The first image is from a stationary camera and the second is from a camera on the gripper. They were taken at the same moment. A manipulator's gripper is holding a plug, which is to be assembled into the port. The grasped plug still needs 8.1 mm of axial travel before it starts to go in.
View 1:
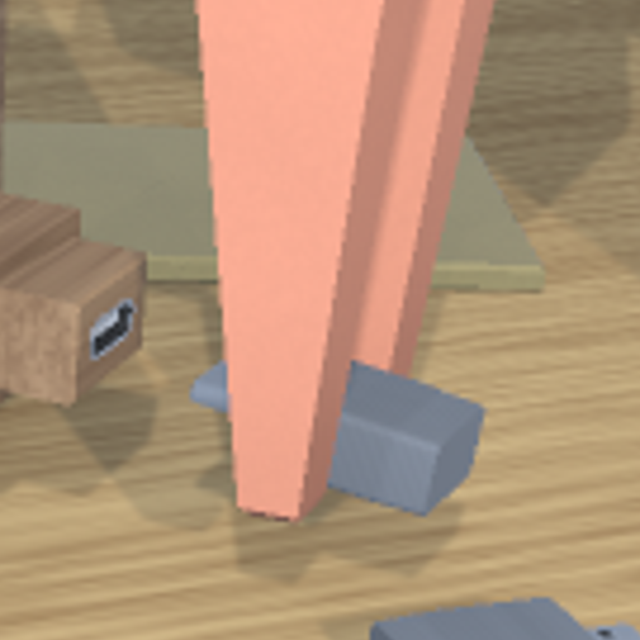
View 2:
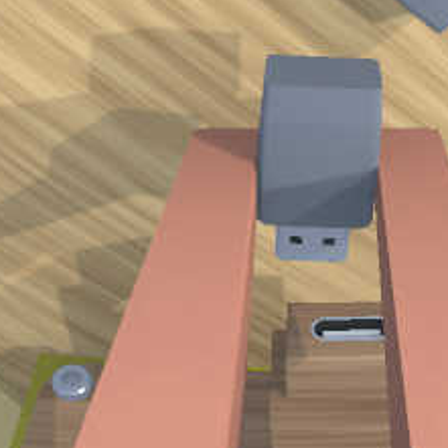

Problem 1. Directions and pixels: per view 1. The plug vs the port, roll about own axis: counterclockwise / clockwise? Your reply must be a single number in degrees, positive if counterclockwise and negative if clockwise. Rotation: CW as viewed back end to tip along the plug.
-0.8
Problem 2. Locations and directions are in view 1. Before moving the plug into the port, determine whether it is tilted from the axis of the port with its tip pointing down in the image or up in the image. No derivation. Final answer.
up
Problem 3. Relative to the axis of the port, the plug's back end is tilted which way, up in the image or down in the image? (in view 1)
down
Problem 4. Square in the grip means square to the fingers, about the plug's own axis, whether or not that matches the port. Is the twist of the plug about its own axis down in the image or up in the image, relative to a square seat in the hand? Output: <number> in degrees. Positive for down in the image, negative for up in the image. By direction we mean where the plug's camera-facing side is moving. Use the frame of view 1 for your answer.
0.1
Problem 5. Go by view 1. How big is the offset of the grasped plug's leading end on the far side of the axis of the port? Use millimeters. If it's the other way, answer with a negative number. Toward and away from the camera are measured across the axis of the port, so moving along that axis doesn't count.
6.1
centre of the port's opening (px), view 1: (111, 328)
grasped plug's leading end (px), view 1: (209, 378)
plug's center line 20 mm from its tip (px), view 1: (408, 445)
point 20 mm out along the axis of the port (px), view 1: (317, 375)
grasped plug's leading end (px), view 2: (311, 255)
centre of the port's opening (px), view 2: (351, 328)
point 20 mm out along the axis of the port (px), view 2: (356, 204)
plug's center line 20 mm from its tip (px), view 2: (320, 110)
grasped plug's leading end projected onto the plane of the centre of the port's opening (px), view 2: (311, 301)
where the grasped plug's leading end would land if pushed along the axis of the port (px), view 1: (129, 360)
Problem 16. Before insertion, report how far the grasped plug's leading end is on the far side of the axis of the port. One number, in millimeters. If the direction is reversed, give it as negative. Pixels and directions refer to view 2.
4.4
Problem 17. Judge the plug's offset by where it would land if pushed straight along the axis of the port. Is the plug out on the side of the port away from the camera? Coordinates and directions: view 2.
Yes
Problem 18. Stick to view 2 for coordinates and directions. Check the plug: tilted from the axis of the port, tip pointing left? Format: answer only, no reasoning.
yes
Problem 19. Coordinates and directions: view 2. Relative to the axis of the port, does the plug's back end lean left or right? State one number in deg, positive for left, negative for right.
-2.9
